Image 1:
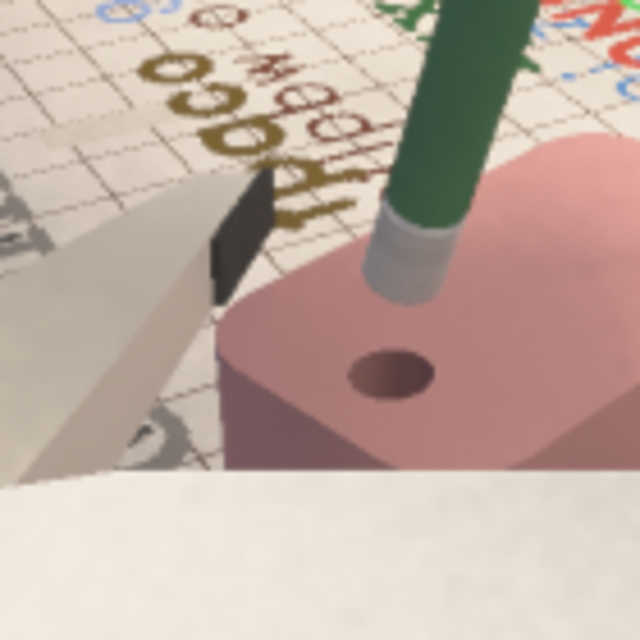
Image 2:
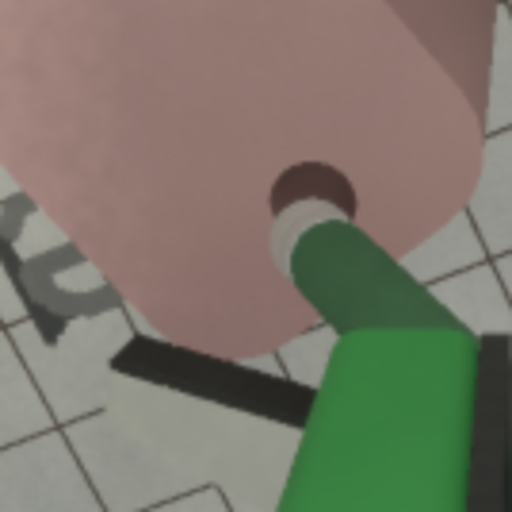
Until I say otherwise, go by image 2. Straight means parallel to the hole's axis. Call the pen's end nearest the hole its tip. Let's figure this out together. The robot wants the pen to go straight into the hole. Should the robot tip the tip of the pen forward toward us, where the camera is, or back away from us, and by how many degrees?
Forward toward us, 16 degrees.
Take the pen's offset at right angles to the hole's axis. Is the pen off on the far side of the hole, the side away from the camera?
No
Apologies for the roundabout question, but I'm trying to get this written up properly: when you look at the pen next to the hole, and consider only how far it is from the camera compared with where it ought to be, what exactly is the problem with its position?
It's too close to the camera
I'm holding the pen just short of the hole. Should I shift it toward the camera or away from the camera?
I should shift it away from the camera.
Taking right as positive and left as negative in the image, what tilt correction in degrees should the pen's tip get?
13°
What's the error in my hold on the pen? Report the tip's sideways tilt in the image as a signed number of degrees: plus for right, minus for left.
-13°
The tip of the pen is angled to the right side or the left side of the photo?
It is angled to the left side.
